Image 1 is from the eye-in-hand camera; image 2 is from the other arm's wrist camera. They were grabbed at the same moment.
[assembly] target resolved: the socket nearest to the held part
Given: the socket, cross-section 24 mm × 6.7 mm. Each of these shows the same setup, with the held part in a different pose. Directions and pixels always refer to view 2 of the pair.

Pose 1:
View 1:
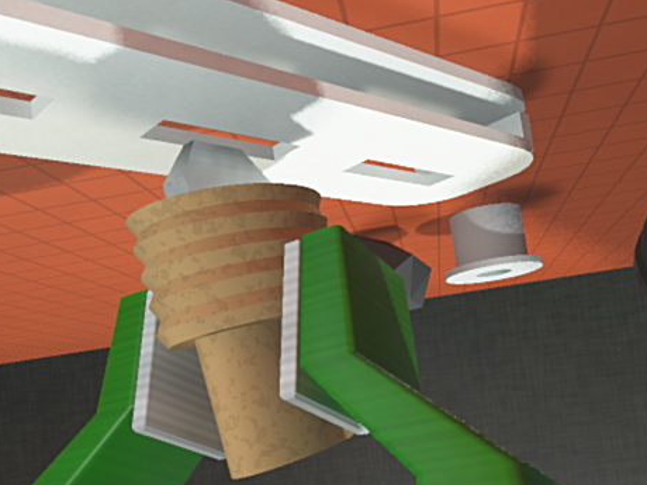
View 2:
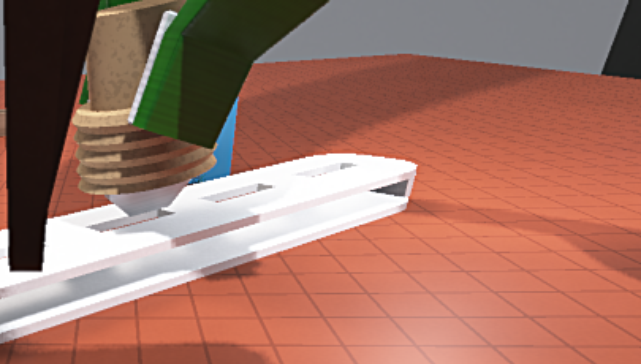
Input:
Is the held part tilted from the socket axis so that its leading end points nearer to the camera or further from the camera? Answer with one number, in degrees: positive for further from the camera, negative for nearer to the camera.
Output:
7.3
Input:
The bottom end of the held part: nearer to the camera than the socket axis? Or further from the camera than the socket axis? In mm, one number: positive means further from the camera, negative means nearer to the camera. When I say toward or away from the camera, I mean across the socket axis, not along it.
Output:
0.9

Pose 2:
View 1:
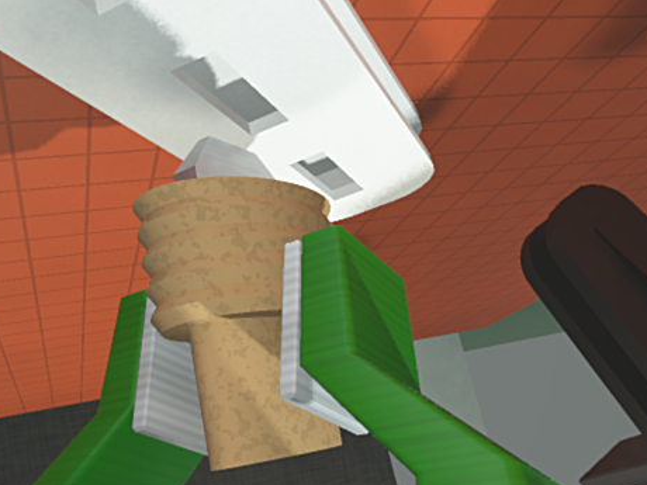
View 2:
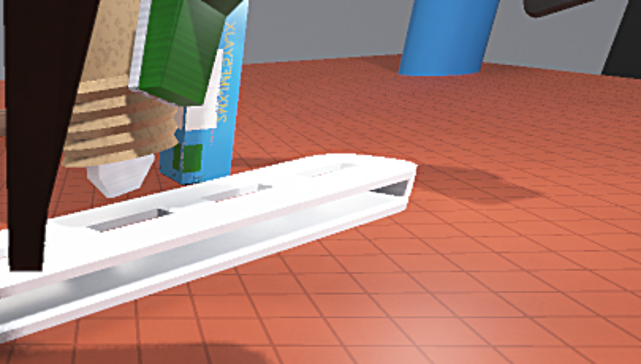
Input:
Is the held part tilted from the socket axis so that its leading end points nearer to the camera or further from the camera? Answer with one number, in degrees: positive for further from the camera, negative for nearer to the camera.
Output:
-2.1
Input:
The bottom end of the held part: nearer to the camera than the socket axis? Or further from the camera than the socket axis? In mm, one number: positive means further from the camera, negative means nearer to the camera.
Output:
2.1

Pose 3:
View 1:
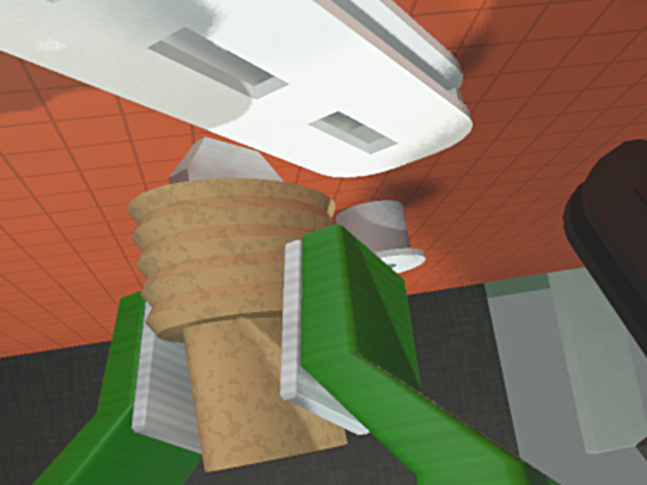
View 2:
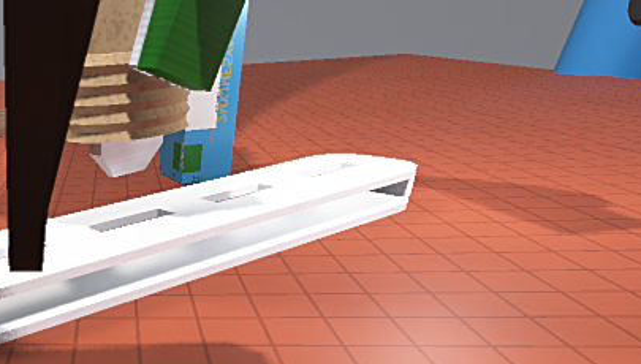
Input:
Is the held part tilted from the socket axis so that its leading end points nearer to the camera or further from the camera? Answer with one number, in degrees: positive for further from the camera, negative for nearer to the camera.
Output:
0.0
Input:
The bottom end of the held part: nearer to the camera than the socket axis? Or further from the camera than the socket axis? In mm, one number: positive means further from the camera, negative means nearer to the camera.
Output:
1.3

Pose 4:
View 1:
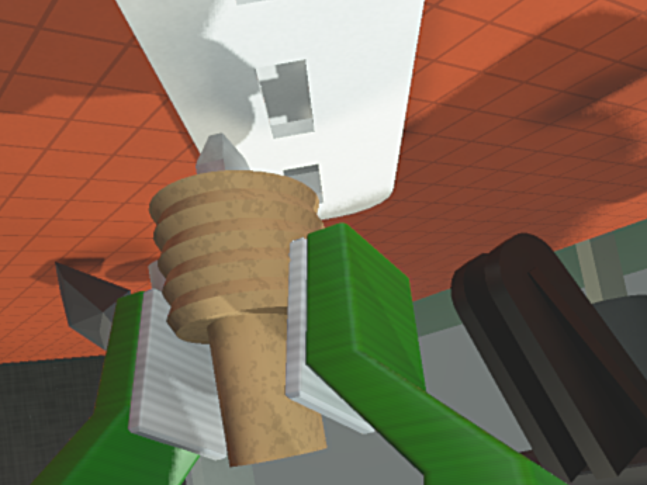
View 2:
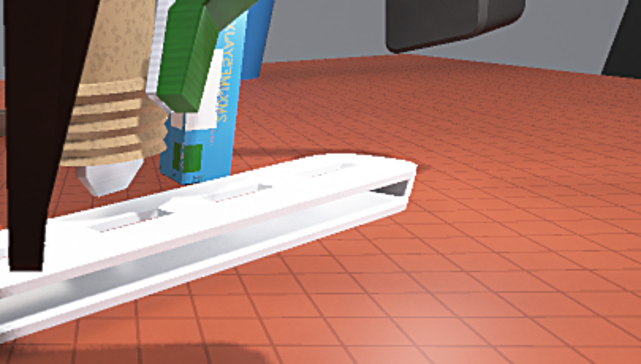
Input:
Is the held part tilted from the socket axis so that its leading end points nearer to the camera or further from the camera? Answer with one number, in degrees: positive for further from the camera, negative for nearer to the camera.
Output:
0.0
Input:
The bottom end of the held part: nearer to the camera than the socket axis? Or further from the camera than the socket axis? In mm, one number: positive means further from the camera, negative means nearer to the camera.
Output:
7.9

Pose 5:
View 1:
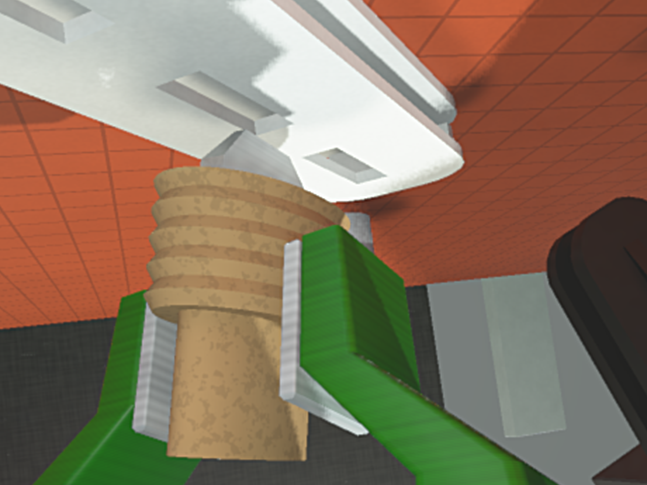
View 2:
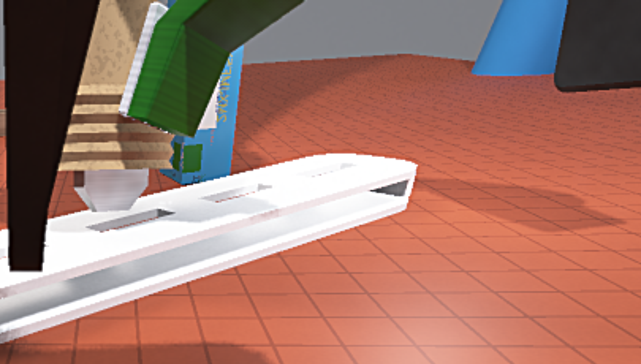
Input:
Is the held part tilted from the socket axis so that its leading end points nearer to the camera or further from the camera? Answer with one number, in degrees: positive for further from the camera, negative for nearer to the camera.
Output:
-11.6
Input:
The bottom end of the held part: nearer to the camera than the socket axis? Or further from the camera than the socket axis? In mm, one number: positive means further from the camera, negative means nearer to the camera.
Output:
-4.7

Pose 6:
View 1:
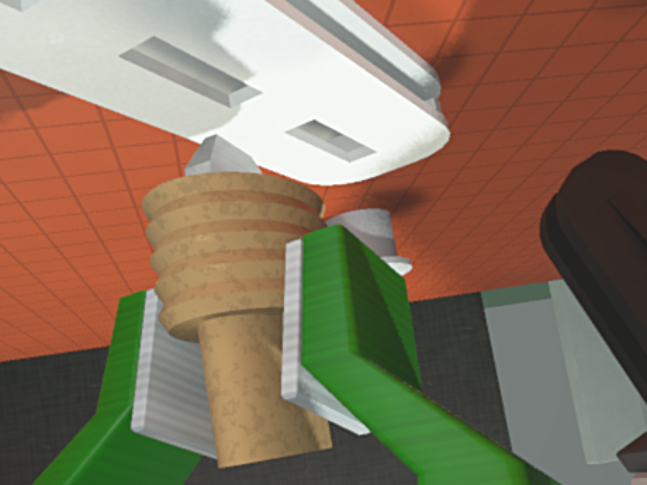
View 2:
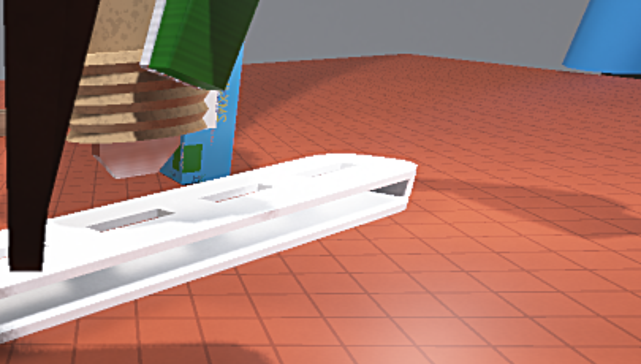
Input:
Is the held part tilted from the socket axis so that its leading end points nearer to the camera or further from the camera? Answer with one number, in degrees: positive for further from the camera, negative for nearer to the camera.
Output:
0.0
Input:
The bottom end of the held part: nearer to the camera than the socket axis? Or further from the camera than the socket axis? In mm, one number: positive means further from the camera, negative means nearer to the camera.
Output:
-2.9
